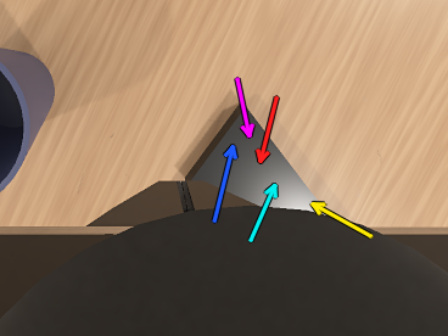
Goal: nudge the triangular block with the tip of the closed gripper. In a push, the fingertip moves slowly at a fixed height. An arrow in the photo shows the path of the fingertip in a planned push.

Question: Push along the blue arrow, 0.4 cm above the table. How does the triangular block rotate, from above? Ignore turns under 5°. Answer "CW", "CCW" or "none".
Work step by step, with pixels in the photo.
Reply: The push goes from (214, 221) to (232, 146).
In the photo, it goes mostly up.
The center of mass is at (257, 174).
The push's line passes left of the center of mass.
Pushing up, left of the center of mass, turns it clockwise.
Answer: CW
